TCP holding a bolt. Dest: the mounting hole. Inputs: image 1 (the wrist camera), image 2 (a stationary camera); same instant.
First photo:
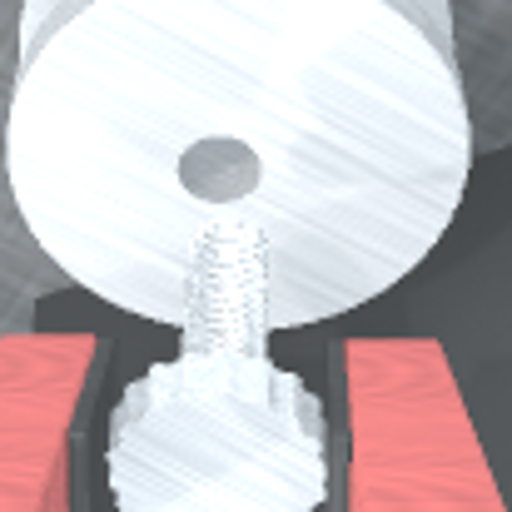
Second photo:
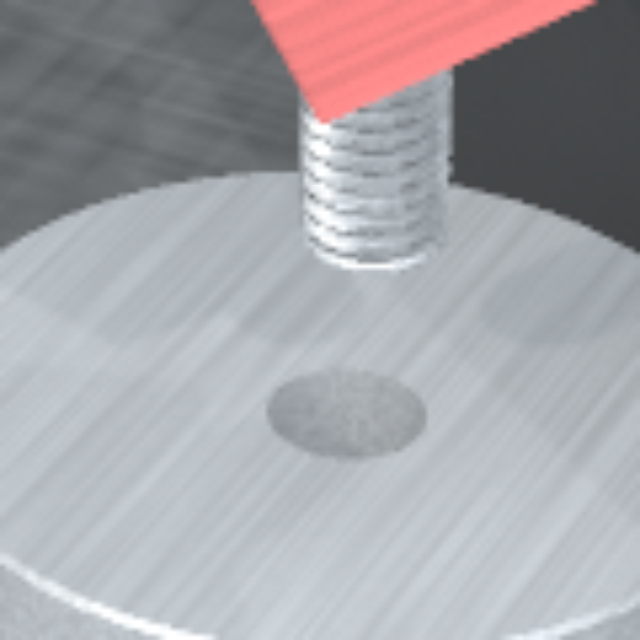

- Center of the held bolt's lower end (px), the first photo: (229, 247)
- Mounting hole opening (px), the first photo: (219, 170)
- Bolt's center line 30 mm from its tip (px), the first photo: (218, 465)
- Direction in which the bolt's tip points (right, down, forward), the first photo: [0.02, -0.70, 0.72]
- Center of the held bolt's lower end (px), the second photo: (373, 234)
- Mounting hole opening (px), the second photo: (347, 413)
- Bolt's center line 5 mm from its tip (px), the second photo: (374, 154)
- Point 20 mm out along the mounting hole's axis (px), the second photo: (364, 88)
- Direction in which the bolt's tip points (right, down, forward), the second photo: [0.00, 0.80, 0.59]
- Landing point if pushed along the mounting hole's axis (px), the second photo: (364, 403)
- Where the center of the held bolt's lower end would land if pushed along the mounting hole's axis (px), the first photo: (228, 178)

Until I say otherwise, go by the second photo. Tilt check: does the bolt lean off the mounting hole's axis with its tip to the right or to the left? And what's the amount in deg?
Right, 2°

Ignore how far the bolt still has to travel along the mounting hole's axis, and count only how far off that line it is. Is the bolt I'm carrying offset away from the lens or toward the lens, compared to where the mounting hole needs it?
It's offset away from the lens.

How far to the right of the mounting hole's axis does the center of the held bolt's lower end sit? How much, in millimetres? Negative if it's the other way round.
0.9

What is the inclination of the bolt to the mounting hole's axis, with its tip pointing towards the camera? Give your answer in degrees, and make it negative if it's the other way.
-3

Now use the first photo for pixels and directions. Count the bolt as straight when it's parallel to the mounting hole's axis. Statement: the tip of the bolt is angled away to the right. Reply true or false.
true

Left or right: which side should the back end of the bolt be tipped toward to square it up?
Right
